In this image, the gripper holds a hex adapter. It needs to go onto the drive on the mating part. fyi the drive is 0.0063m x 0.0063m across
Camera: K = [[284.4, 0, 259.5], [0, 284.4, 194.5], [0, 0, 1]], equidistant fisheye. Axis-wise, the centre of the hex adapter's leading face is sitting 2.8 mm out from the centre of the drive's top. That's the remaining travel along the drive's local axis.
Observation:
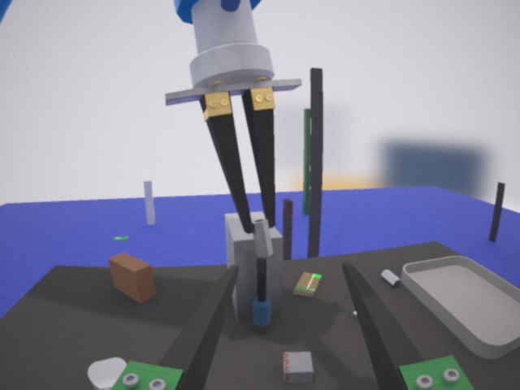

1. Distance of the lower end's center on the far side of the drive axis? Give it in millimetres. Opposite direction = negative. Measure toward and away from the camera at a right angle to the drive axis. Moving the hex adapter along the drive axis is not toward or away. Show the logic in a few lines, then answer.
Lower end at [265, 254], drive at [261, 256]
Gap along the axis ≈ 2.8 mm
Pushed straight on, it lands at [265, 257]
Its miss has a component of 1.1 px to the near side
Scale that way ≈ 0.51 px/mm
Offset = 1.1 / 0.51 = 2.2 mm
Answer: -2.2
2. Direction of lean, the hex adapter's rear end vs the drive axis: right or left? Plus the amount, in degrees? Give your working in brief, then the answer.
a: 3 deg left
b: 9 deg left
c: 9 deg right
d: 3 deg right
Lower end at [265, 254]
20 mm back along its center line: [260, 231]
If it were straight, that would be at [265, 231]
The difference has a component of 4.2 px left
At about 1.27 px/mm, that's 4.2 / 1.27 = 3.3 mm
Its rear end leans asin(3.3 / 20) = 9° that way, so its lower end points right
Answer: b
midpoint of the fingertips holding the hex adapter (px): [260, 230]
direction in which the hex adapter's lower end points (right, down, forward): [0.17, 0.97, 0.15]
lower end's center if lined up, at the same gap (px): [261, 253]
